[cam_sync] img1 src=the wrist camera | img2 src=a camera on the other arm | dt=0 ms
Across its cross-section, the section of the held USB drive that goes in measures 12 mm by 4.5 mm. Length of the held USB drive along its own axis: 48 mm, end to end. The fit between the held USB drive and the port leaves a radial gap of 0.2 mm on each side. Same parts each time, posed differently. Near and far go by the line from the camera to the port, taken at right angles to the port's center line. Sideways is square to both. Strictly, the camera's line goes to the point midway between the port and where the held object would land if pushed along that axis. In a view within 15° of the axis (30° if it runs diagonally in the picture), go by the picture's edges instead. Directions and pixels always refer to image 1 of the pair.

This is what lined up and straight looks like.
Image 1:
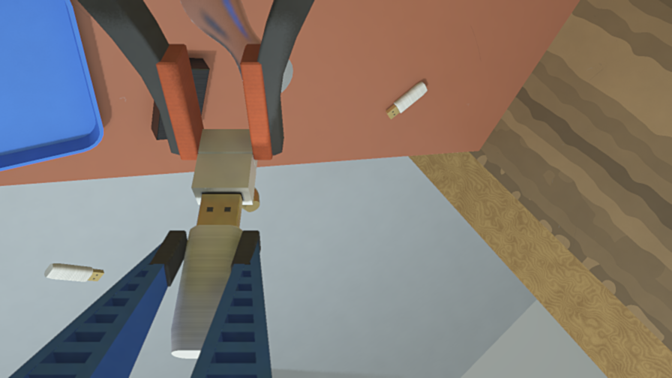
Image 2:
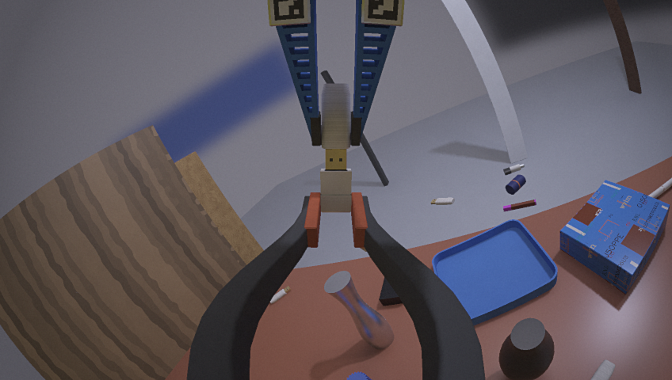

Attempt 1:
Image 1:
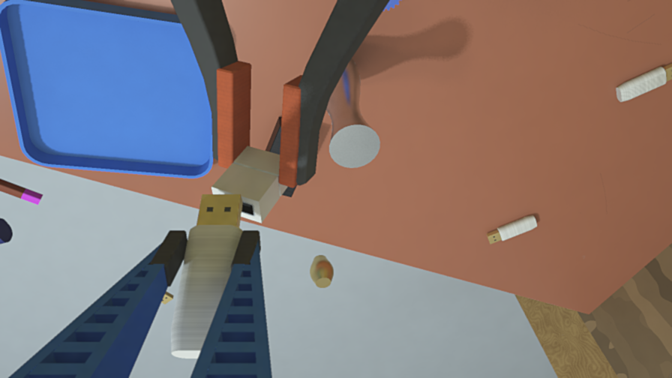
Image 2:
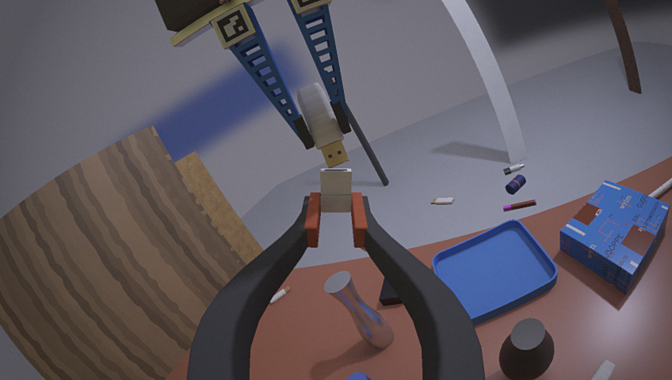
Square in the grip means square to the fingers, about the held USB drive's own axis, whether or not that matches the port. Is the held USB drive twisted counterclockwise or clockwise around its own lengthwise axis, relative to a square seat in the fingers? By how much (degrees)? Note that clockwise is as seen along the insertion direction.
0 deg
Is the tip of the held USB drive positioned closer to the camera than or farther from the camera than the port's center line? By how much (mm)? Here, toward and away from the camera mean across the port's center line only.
closer, 4.4 mm
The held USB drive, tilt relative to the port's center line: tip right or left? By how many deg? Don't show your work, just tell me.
left, 26 deg
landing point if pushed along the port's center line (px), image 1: (229, 189)

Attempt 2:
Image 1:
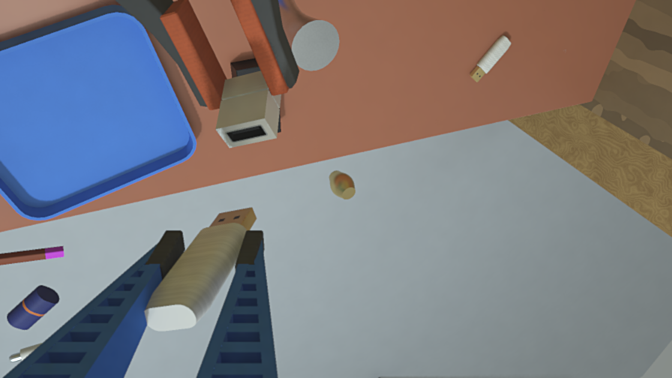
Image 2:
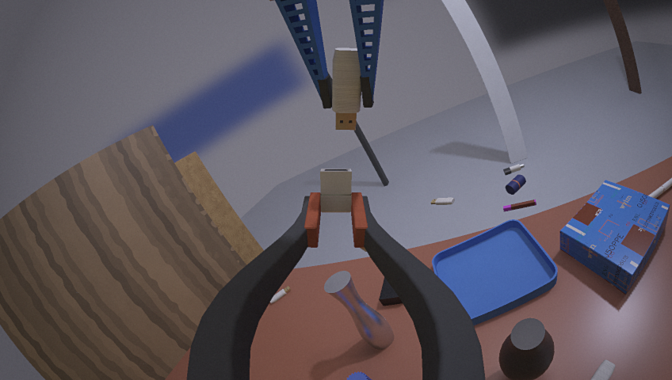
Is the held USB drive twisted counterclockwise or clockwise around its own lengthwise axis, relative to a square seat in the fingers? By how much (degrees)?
counterclockwise, 16 deg
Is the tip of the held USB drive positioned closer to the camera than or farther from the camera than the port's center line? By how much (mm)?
farther, 12.8 mm
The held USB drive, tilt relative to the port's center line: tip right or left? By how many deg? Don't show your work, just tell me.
right, 15 deg
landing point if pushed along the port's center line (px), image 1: (246, 158)
